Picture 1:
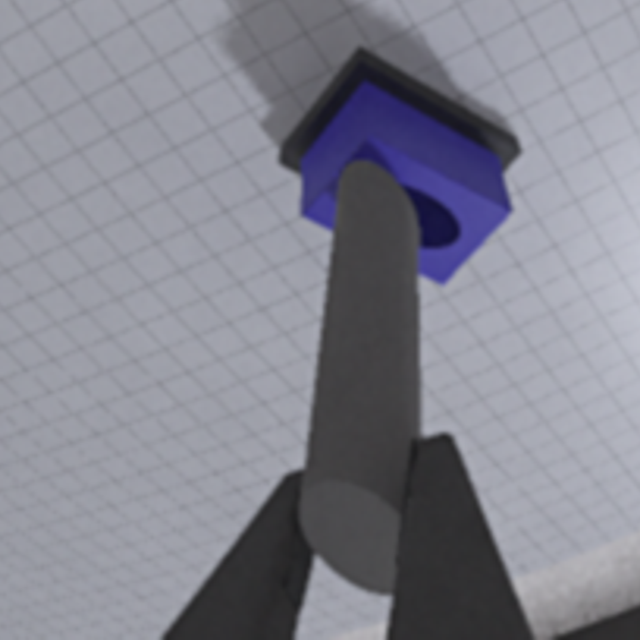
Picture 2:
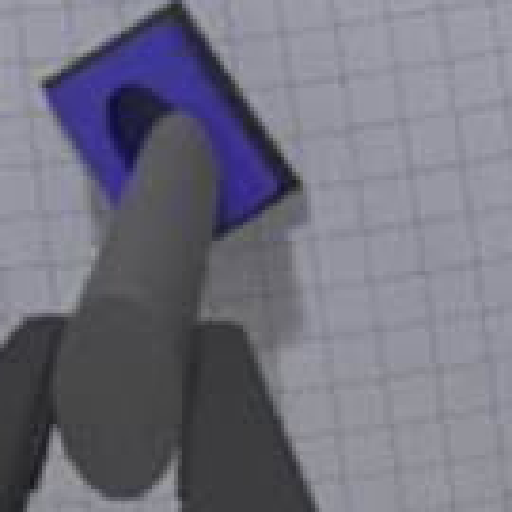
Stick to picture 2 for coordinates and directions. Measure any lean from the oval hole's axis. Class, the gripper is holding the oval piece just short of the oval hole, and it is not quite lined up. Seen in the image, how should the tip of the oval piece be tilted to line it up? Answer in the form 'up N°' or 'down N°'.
down 9°

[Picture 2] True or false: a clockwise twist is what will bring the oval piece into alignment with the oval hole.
False

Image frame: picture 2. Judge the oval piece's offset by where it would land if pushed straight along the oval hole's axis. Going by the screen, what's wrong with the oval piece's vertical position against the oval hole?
It's low

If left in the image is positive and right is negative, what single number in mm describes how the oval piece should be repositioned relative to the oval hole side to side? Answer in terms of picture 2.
+4.8 mm
